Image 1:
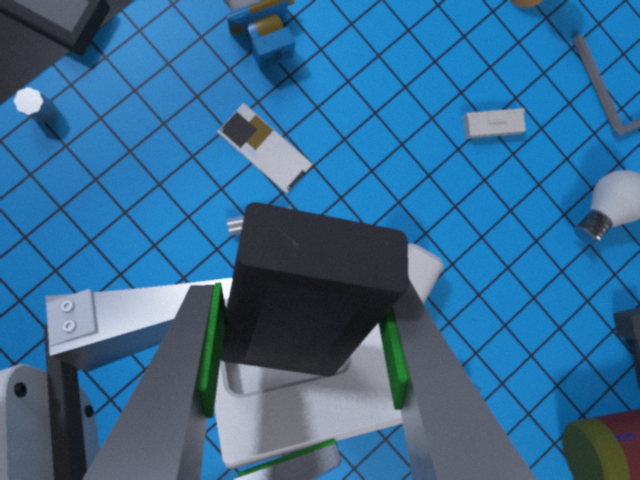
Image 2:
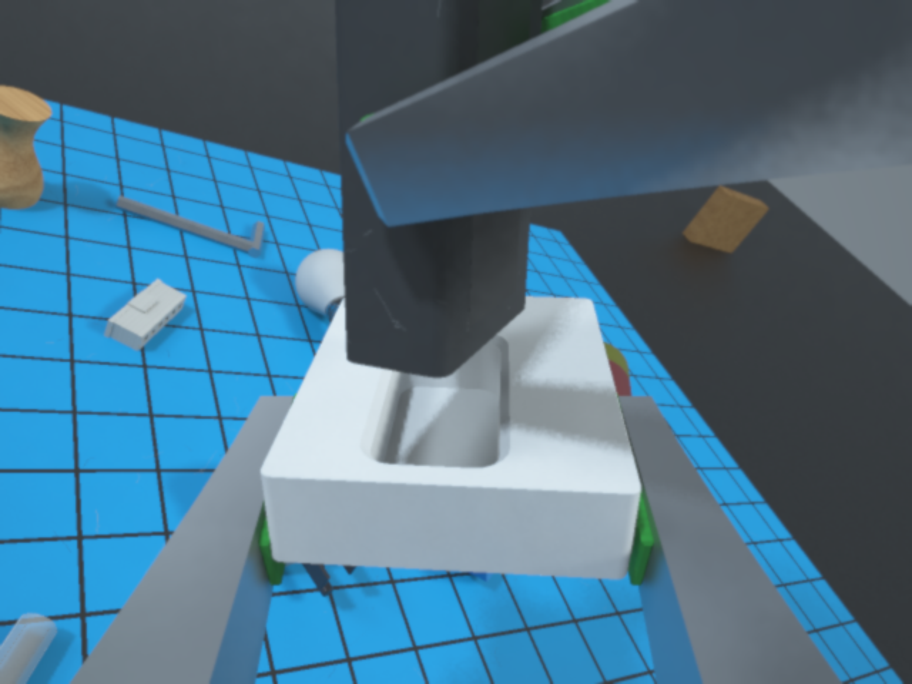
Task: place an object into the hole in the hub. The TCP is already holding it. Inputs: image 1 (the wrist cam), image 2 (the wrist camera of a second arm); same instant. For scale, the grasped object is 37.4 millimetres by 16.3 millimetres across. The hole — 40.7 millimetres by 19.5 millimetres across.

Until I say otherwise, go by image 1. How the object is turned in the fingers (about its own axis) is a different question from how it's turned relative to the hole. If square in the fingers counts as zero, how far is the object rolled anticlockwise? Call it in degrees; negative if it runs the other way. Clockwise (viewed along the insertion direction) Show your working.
Across its tip, its midline runs from (220, 335) to (336, 353)
Square in the fingers, that would run from (220, 342) to (336, 346)
So it's rolled about 7° clockwise
Answer: -7

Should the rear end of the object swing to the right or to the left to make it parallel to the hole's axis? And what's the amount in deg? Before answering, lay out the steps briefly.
Tip at (279, 344)
50 mm back along its center line: (314, 271)
If it were straight, that would be at (287, 275)
The difference has a component of 26.7 px to the right
At about 4.27 px/mm, that's 26.7 / 4.27 = 6.3 mm
Its rear end leans asin(6.3 / 50) = 7° that way, so its tip points to the left
Answer: Left, 7 deg

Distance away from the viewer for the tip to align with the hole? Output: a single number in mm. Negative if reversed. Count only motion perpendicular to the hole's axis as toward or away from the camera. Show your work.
Image 1: tip at (279, 344), hole at (285, 353)
Image 2: tip at (445, 331), hole at (443, 387)
Let g be the gap along the axis, d the offset away from image 1's camera, and s the offset to the right in image 1
s ≈ -2.1 mm
In image 1 it looks 2.4 mm out along the axis: 0.3 g + 0.95 d + 0.02 s = 2.4
In image 2 it looks 9.0 mm out along the axis: 0.86 g + 0.21 d + 0.47 s = 9.0
Solving: g = 11.9 mm, d = -1.2 mm
Answer: 1.2

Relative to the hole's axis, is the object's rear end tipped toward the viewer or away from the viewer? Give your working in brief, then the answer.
Tip at (279, 344)
50 mm back along its center line: (314, 271)
If it were straight, that would be at (287, 275)
The difference has a component of 8.2 px away from the viewer
At about 3.83 px/mm, that's 8.2 / 3.83 = 2.1 mm
Its rear end leans asin(2.1 / 50) = 2° that way, so its tip points toward the viewer
Answer: Away

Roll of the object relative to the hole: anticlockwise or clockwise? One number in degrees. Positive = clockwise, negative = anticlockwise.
19

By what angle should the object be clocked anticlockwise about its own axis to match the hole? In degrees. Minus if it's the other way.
19

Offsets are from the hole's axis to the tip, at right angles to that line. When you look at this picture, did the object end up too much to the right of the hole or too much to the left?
left
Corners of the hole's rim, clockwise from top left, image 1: (220, 338), (334, 314), (350, 367), (230, 396)
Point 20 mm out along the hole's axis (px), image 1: (288, 333)
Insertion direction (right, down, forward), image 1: [-0.10, 0.50, 0.86]
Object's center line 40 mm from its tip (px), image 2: (449, 61)
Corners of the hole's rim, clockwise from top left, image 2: (400, 332), (501, 335), (500, 463), (365, 457)
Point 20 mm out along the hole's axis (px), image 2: (443, 278)
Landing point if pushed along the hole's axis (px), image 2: (444, 395)
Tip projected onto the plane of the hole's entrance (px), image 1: (278, 356)

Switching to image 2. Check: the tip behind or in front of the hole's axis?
In front

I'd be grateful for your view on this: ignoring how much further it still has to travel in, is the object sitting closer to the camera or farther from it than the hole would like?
closer
